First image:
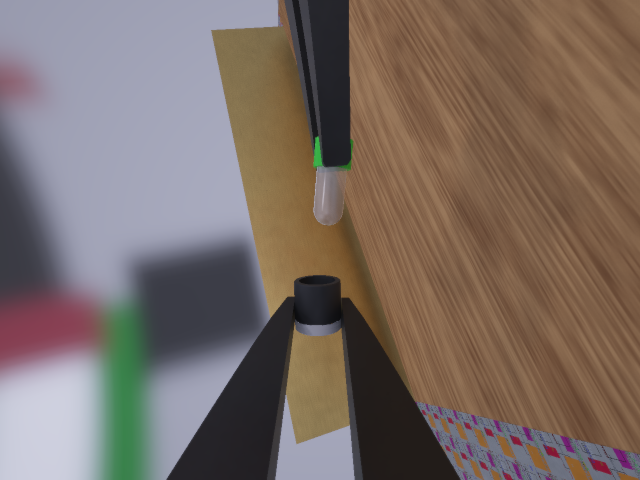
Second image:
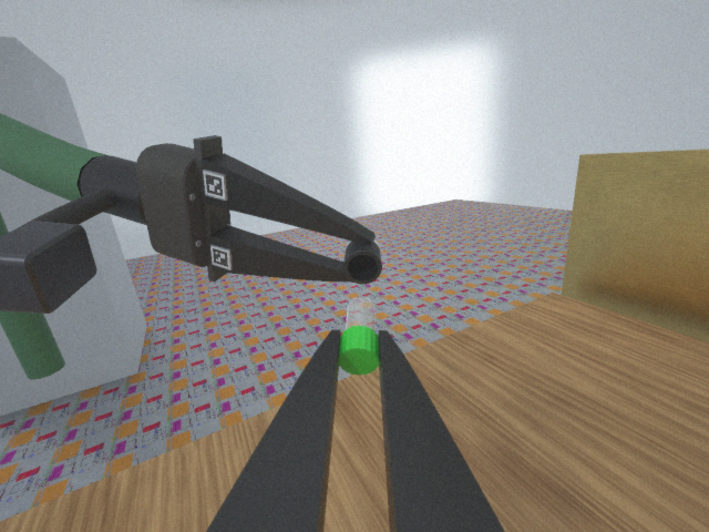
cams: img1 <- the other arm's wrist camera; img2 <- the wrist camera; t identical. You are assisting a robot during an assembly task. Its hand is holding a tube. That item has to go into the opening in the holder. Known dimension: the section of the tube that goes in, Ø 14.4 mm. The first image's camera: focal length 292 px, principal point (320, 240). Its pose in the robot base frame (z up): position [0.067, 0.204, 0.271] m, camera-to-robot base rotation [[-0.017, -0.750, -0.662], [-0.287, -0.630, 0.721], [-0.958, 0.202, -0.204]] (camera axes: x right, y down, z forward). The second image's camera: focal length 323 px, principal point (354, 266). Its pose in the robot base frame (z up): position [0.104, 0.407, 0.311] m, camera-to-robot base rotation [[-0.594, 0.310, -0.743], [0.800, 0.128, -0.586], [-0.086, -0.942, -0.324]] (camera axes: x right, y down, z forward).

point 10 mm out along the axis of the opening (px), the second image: (362, 276)
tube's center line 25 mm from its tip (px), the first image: (331, 173)
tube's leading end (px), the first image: (327, 225)
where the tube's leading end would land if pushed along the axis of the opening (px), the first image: (328, 279)

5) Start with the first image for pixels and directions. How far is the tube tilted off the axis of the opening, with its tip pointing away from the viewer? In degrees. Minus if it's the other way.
0.7
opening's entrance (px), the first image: (317, 280)
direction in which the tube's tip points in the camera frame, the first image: [-0.08, 0.99, 0.12]
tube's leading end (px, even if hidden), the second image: (361, 301)
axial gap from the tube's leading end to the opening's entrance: 27.3 mm
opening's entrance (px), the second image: (362, 268)
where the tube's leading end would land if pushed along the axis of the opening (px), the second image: (361, 275)
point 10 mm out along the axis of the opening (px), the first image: (316, 260)
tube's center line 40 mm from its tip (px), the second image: (358, 361)

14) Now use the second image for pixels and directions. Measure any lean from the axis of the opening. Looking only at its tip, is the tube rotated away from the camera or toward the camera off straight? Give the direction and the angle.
Toward the camera, 6.0°

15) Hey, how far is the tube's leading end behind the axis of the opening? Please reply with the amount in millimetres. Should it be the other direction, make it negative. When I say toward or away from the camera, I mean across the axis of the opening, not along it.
5.4

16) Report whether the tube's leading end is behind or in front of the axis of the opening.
behind

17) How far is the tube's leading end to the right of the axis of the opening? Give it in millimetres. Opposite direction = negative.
-0.6
